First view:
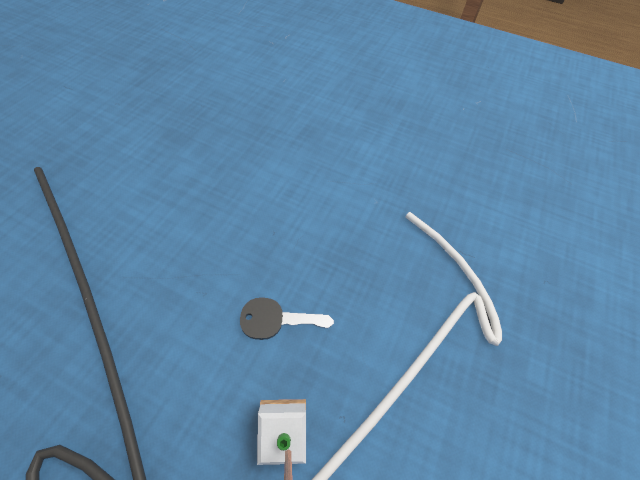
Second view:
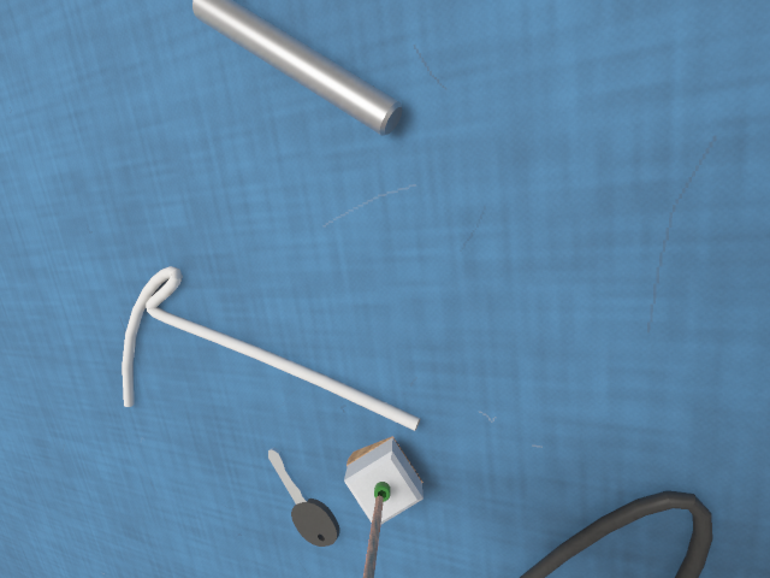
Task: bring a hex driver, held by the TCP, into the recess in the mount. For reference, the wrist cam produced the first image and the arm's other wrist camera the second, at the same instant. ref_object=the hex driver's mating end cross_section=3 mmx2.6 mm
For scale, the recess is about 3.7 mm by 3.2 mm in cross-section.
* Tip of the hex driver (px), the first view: (288, 452)
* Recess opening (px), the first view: (283, 443)
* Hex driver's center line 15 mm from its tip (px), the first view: (288, 469)
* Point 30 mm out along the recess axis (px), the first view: (281, 478)
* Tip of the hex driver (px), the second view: (379, 499)
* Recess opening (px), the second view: (382, 494)
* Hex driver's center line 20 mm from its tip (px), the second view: (374, 533)
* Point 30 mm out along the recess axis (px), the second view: (378, 545)
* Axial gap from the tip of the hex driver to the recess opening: 0.73 cm
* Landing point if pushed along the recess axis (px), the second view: (380, 488)
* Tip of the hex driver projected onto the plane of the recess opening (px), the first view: (288, 445)

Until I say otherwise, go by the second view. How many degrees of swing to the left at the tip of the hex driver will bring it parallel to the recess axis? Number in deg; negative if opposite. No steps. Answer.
2

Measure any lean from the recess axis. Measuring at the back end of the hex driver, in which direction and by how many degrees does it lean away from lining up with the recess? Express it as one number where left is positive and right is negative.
+2°

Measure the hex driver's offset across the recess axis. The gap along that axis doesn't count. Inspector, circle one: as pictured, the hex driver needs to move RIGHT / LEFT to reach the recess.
Right

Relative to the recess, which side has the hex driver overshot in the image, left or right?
Left

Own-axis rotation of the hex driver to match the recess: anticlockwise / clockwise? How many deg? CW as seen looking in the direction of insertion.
Hard to tell from this view: somewhere between 29 deg clockwise and 6 deg anticlockwise. I'd look again from closer, or from another side.

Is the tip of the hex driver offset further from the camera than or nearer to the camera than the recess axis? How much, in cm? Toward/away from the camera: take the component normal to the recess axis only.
0.22 cm nearer

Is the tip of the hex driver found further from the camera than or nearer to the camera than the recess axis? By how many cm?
0.22 cm nearer
